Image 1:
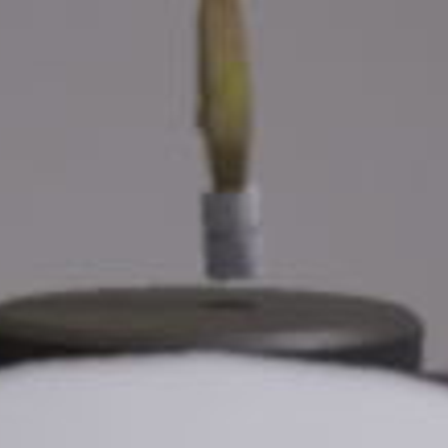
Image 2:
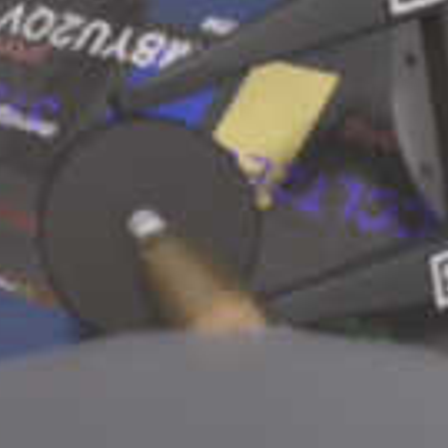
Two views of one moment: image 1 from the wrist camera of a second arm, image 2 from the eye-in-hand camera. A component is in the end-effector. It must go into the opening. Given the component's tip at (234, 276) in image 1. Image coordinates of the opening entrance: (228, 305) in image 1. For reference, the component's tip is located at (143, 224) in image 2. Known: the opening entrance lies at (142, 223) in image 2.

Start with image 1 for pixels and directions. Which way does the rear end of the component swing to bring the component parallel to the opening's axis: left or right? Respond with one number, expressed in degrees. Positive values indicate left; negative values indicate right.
-5
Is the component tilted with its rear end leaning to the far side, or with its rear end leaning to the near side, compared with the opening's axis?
near side
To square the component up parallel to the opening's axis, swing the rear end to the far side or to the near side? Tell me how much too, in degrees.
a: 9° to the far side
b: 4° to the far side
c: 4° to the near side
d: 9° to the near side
b
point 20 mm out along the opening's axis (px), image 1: (232, 147)
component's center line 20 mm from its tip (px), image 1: (224, 117)
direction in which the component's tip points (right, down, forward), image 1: [0.09, 0.96, 0.28]
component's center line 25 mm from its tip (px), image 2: (167, 255)
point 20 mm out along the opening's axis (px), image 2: (154, 241)
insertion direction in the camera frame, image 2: [-0.18, -0.36, 0.91]
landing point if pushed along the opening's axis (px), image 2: (142, 221)
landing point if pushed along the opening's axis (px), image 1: (233, 305)
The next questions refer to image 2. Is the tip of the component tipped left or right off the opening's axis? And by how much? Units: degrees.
5° left
